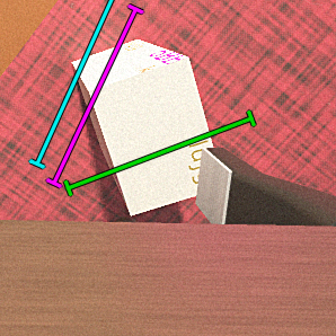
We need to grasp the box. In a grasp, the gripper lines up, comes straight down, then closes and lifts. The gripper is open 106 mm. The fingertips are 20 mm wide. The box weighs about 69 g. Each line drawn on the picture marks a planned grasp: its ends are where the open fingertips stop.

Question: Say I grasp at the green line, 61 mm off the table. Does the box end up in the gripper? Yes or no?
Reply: Yes
